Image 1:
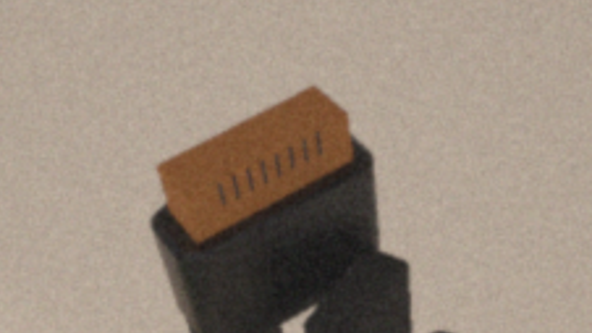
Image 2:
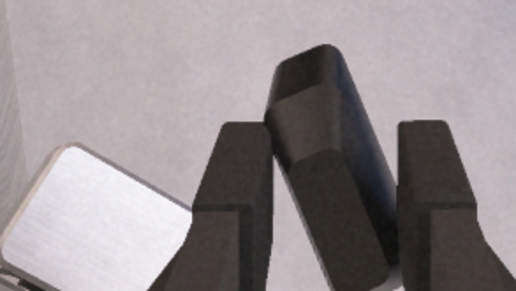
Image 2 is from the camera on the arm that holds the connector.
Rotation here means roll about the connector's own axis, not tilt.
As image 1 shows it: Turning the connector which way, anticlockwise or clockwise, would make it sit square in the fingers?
Anticlockwise
